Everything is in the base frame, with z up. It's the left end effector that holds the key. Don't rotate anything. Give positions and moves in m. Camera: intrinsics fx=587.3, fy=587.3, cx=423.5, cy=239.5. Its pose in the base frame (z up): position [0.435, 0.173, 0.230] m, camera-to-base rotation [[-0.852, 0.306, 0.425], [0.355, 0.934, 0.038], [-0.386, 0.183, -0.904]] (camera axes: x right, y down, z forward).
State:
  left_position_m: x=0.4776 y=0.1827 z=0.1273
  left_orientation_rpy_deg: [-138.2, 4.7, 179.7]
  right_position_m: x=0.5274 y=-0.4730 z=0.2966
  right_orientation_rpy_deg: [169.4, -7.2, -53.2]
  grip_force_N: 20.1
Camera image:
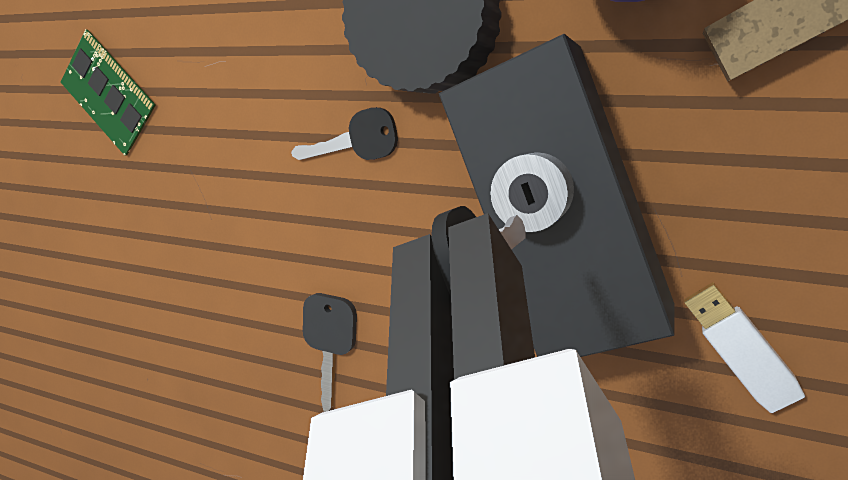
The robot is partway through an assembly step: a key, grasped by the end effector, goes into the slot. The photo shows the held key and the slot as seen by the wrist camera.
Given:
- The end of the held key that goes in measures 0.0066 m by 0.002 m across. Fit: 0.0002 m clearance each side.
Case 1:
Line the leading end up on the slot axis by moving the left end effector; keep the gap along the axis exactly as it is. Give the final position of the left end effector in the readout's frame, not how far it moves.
x=0.4808 y=0.1766 z=0.1273
